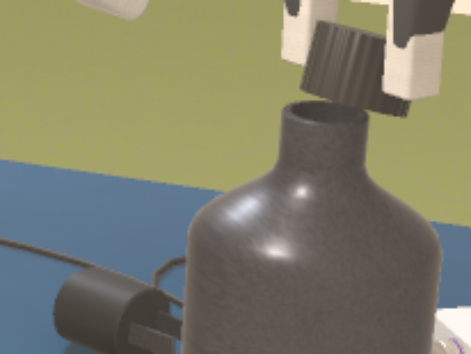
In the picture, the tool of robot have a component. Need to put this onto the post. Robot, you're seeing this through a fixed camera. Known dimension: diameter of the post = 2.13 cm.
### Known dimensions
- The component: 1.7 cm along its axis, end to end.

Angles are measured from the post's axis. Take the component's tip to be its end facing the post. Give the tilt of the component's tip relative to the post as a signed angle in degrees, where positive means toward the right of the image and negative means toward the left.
-10°

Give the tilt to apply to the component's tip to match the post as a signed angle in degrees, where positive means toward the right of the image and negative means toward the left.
+10°

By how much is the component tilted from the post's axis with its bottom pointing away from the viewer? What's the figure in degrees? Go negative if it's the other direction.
-11
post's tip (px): (325, 111)
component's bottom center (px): (353, 102)
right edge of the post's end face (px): (368, 115)
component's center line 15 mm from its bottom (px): (369, 41)
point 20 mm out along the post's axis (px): (332, 30)
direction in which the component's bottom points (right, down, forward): [-0.25, 0.95, 0.20]
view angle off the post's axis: 74°
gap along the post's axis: 3.6 mm
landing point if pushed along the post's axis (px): (351, 117)
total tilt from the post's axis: 15°
